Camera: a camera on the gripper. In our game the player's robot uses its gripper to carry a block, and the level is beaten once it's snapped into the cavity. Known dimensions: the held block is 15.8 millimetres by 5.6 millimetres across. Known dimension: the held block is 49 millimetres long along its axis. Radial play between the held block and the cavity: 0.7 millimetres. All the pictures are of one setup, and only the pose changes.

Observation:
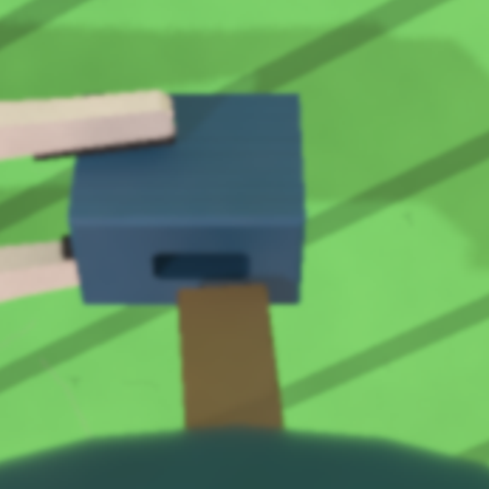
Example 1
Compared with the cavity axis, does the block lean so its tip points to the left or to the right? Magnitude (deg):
5° left

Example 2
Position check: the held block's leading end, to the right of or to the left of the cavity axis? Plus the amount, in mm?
3.7 mm right

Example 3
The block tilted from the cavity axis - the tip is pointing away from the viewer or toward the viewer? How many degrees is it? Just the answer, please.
1° away
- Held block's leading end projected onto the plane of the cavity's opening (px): (222, 275)
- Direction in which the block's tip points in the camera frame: [-0.07, -0.76, 0.64]

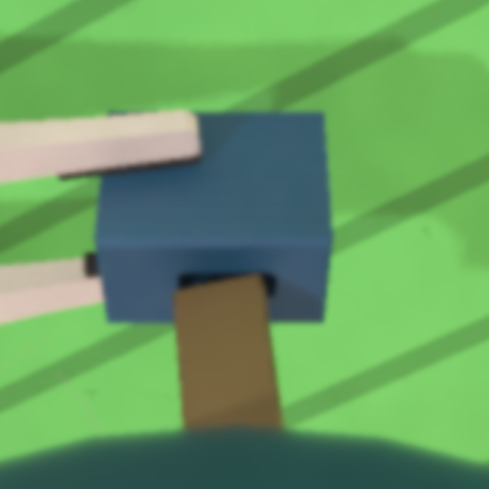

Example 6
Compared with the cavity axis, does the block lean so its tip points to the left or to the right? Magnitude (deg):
6° left

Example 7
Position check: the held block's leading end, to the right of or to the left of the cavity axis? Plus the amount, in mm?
1.4 mm left

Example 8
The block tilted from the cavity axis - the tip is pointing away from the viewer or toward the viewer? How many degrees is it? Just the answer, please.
2° toward
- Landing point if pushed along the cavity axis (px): (218, 282)
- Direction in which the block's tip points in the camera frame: [-0.09, -0.79, 0.61]

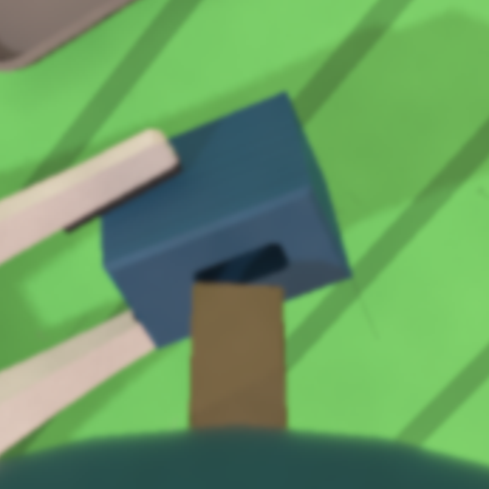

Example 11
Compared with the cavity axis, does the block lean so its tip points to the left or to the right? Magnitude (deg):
7° right

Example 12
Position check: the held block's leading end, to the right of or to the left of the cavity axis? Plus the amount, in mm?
1.3 mm left

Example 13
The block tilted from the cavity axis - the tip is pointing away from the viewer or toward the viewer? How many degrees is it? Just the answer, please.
9° toward
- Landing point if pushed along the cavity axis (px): (232, 263)
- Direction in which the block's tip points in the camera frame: [0.01, -0.77, 0.63]

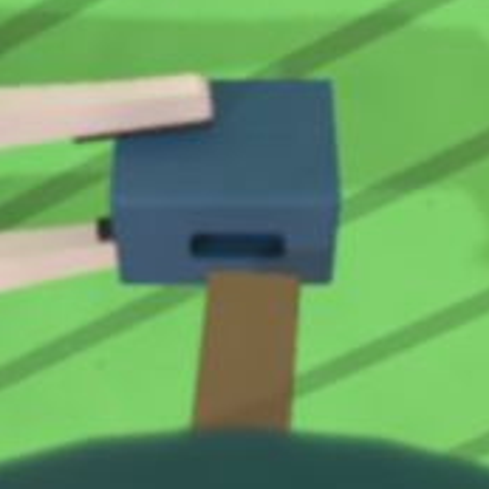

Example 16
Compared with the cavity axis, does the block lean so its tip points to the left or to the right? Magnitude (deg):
5° right

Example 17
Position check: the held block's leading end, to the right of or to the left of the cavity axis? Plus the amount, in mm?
3.0 mm right

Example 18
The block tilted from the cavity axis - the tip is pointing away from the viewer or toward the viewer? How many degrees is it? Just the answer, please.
8° toward
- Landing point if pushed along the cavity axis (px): (254, 232)
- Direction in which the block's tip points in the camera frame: [0.09, -0.85, 0.52]

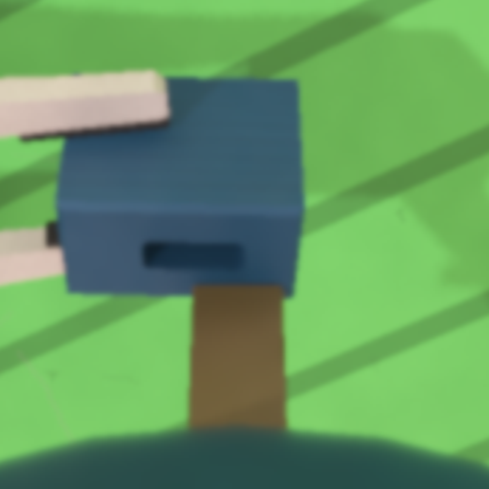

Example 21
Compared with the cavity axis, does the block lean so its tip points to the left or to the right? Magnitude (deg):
0°

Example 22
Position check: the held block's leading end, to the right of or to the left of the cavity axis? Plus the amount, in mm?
7.6 mm right

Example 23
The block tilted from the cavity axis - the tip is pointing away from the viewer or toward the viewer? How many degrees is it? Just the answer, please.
0°
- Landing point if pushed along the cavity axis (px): (237, 292)
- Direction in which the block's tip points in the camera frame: [0.01, -0.77, 0.63]

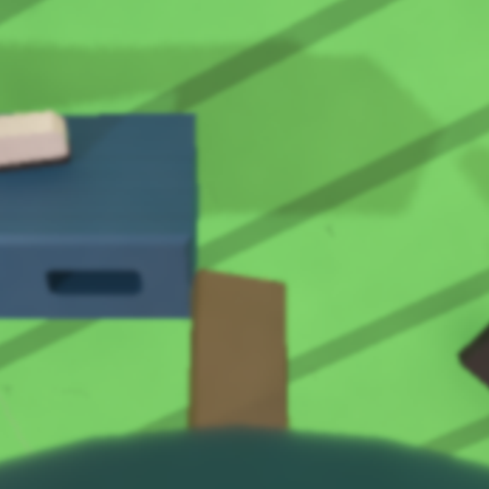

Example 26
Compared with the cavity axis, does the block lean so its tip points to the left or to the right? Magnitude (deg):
0°

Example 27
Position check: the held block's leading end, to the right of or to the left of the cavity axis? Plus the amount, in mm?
25.4 mm right

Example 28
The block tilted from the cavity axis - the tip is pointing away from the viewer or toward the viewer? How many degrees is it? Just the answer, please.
6° toward
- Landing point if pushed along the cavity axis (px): (239, 256)
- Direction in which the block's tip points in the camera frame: [0.01, -0.83, 0.55]

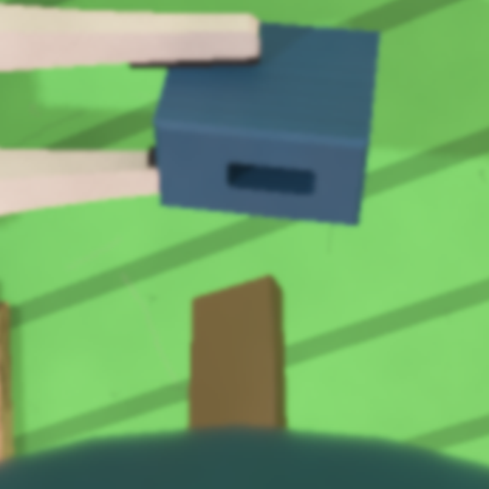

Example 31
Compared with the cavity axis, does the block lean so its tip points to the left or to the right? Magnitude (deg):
8° left

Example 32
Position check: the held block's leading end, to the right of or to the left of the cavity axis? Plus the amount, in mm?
2.4 mm left

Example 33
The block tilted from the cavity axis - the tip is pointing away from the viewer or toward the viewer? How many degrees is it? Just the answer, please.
2° away
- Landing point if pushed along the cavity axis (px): (258, 174)
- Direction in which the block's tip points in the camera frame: [0.01, -0.77, 0.63]

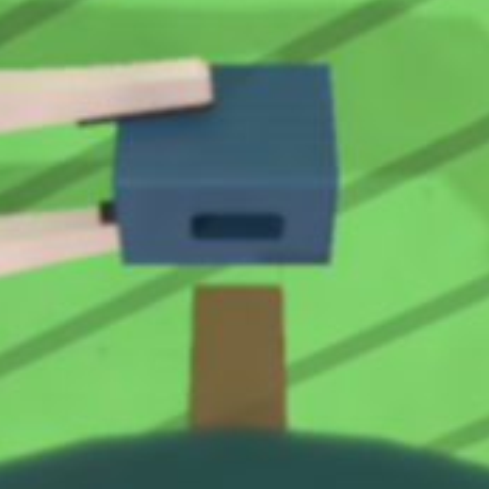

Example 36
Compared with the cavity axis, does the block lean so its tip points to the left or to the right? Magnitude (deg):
0°

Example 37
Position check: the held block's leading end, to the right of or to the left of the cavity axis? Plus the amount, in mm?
0.0 mm

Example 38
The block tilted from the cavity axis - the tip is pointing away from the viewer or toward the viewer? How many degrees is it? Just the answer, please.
0°
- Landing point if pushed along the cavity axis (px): (237, 227)
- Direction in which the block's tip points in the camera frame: [0.01, -0.77, 0.63]
